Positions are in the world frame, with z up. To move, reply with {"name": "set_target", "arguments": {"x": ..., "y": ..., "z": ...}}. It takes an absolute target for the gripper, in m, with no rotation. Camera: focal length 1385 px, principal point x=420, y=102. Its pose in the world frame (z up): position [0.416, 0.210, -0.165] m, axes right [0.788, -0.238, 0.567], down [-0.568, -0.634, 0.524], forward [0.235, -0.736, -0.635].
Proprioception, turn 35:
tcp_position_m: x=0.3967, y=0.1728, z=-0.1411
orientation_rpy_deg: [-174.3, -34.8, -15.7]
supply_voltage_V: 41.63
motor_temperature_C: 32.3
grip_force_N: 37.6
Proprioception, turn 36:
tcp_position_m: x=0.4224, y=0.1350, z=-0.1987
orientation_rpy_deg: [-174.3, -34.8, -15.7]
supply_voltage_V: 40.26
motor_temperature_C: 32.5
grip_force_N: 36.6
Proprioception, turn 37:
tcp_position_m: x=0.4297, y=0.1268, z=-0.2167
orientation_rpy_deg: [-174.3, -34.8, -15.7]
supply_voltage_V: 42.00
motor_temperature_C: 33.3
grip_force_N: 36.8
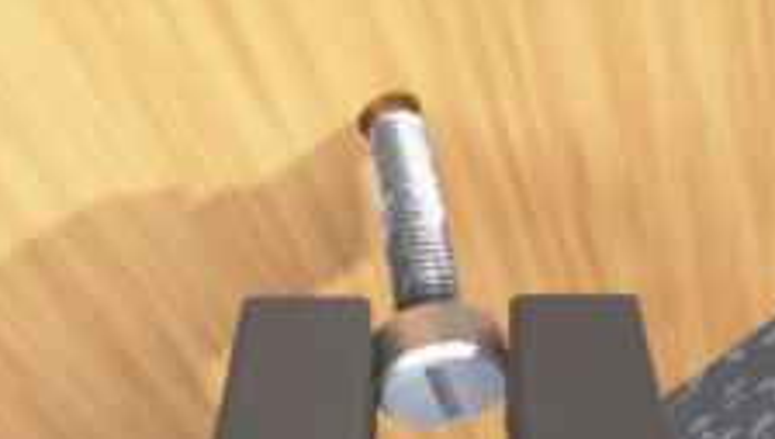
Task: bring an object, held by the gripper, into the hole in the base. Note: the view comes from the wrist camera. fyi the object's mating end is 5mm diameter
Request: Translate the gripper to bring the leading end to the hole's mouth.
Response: {"name": "set_target", "arguments": {"x": 0.4302, "y": 0.1268, "z": -0.2185}}
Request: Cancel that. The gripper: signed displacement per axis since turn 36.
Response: x=0.0073, y=-0.0082, z=-0.0180
